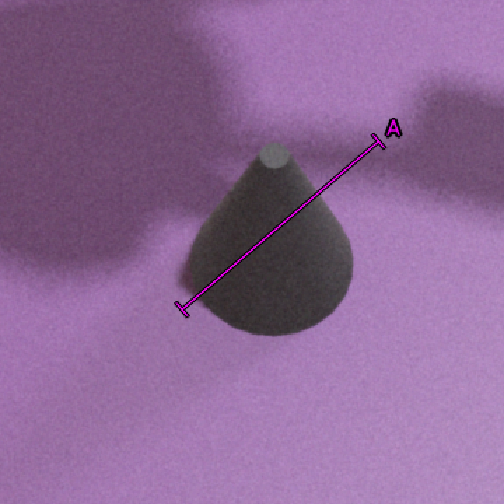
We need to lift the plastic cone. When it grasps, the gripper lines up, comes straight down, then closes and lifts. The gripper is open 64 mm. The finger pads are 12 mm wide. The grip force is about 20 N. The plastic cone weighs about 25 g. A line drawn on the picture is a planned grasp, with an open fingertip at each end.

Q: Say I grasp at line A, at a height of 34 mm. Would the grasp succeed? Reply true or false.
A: true
